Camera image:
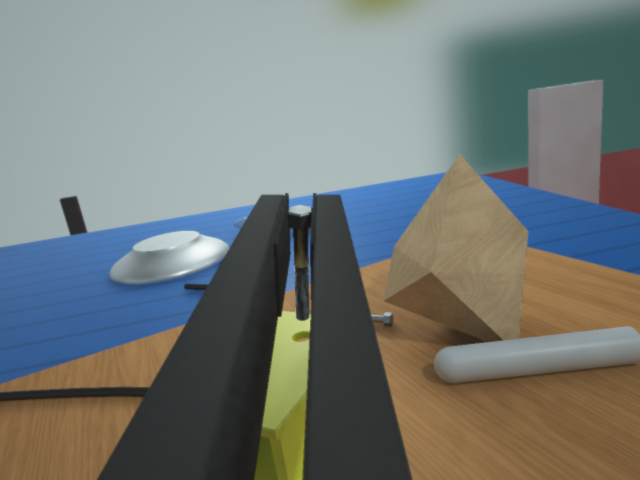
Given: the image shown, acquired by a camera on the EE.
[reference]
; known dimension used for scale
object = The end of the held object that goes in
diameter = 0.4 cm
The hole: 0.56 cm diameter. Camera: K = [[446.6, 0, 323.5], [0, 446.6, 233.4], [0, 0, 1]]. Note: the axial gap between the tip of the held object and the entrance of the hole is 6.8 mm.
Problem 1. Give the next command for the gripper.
Tilt the held object's rear end 7 degrees left and 10 degrees farther from the camera, pivoting on its tip. Shift the held object 1 mm left and 2 mm farther from the camera. Then push it straight in.

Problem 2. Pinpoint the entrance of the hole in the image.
x=302, y=336

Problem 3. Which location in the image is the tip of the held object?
x=302, y=317

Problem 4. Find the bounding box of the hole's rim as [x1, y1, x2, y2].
[292, 331, 311, 341]

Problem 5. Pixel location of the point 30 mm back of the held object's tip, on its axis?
x=300, y=218

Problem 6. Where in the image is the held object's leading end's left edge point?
x=295, y=317

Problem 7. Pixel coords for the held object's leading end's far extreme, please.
x=302, y=313

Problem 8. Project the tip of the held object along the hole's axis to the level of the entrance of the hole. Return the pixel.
x=306, y=338

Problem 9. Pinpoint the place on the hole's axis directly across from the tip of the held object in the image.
x=298, y=315
